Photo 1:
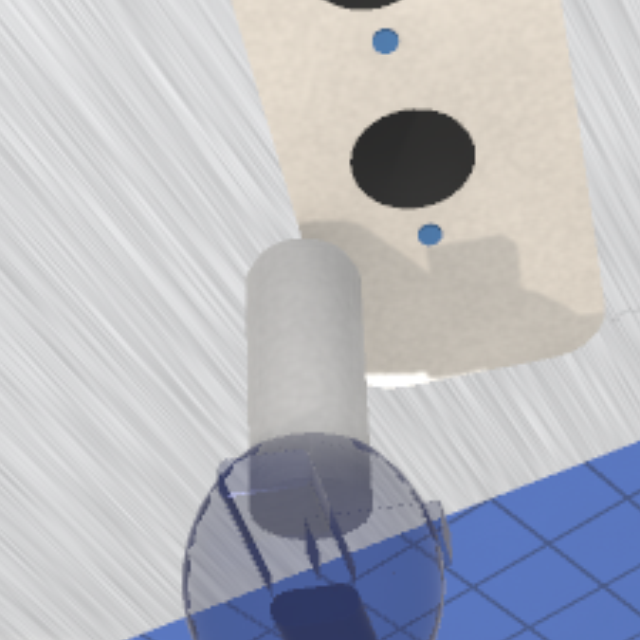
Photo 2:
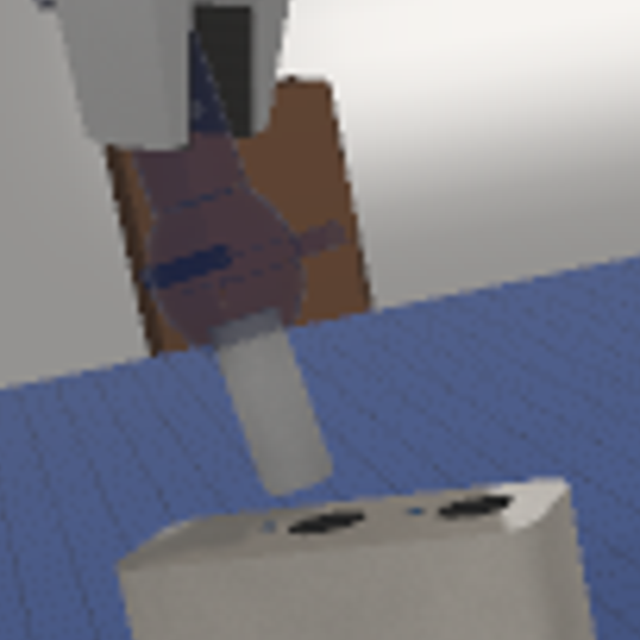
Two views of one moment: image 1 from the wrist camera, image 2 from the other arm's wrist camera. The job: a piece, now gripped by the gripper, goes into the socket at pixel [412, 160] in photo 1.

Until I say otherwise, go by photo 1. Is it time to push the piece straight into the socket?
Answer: No. Swing the piece's rear end 3 degrees right and 10 degrees closer to the camera, pivoting on its tip. Shift the piece 9.8 mm right and 7.8 mm closer to the camera. Then guide it straight in.
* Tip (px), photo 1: (303, 269)
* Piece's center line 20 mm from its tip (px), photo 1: (310, 477)
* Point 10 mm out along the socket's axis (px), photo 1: (425, 243)
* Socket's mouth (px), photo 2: (326, 523)
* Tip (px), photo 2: (301, 486)
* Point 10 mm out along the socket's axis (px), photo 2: (310, 445)
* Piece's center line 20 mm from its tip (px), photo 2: (249, 338)
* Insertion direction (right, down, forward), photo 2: [0.17, 0.94, 0.29]
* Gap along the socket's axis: 2.6 mm
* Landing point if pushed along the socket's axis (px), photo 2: (305, 505)
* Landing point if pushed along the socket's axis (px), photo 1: (301, 248)
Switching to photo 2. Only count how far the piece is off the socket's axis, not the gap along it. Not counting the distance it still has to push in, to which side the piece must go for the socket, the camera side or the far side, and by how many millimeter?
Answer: To the camera side, 12.3 mm.
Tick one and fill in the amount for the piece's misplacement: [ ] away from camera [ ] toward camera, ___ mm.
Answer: Away from camera, 12.3 mm
